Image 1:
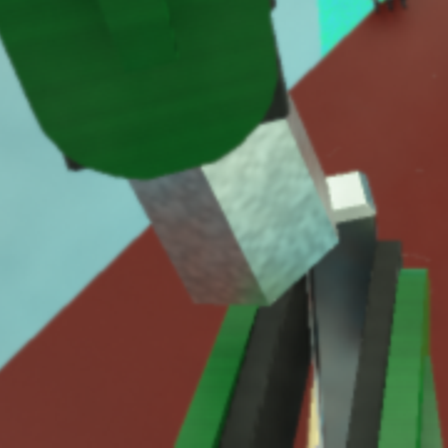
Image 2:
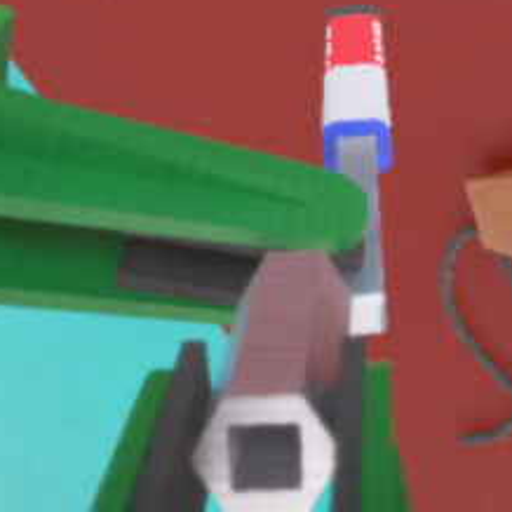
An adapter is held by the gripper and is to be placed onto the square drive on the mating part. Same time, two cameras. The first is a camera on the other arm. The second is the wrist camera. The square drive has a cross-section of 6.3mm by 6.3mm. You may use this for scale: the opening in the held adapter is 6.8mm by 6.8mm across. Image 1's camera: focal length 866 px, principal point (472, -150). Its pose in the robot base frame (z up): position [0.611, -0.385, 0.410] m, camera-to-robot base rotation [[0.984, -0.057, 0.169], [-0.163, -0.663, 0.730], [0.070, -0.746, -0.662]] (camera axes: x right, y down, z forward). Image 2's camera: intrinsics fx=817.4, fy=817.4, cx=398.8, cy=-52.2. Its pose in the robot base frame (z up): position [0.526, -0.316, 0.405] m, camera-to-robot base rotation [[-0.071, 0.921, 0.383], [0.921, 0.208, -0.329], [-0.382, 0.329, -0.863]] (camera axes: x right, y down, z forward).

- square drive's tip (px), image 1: (336, 192)
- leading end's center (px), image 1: (266, 243)
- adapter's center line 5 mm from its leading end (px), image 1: (245, 198)
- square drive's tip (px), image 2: (361, 319)
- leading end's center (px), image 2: (297, 296)
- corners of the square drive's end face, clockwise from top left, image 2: (339, 305), (380, 302), (382, 333), (341, 336)
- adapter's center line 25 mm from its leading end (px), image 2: (267, 444)
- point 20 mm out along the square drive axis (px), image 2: (364, 472)
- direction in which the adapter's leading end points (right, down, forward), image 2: [-0.02, -0.12, 0.99]
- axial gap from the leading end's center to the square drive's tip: 0.2 cm
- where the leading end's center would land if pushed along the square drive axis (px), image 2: (298, 284)
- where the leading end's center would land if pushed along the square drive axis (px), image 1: (268, 263)
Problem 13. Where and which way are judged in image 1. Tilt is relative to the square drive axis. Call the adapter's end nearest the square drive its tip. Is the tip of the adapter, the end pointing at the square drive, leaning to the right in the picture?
Yes
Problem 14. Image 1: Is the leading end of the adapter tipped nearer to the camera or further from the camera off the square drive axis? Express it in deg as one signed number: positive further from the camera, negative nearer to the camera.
+3
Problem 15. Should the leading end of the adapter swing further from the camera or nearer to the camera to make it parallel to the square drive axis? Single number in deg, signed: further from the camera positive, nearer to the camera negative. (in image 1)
-3
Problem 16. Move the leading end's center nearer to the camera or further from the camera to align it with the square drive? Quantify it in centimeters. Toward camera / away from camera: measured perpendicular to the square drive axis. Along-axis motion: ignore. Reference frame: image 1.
further, 0.8 cm
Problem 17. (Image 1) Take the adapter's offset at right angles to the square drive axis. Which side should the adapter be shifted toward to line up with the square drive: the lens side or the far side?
the far side
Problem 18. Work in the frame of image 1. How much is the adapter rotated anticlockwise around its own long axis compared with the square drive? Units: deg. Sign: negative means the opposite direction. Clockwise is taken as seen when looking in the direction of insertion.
-1
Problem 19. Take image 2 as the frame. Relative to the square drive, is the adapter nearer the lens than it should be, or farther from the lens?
Nearer
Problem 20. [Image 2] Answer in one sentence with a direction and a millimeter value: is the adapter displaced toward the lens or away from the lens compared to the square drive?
It is displaced 6 mm toward the lens.
